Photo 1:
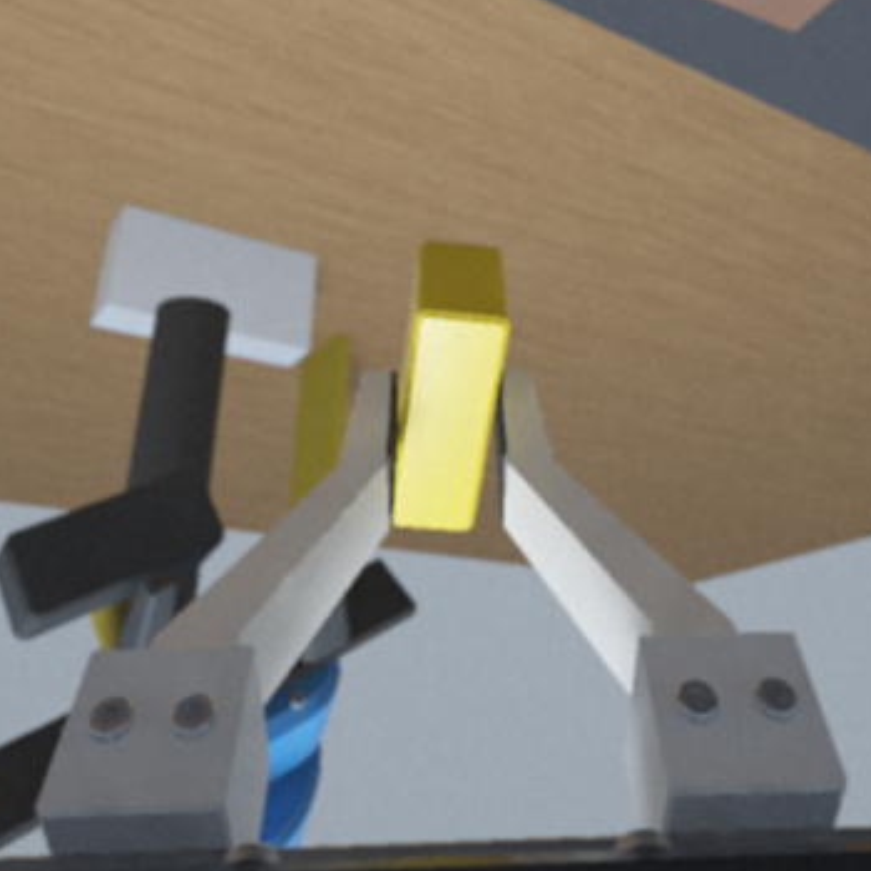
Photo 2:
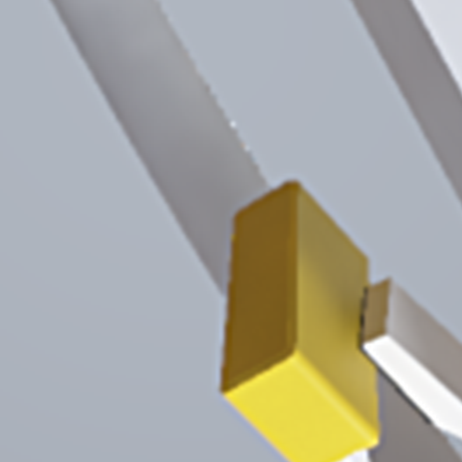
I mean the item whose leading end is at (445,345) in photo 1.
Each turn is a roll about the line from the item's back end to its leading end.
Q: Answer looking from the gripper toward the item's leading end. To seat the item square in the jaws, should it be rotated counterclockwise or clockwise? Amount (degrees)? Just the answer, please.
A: counterclockwise, 8 degrees
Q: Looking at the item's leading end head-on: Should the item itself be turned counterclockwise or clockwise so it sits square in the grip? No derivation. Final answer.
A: clockwise
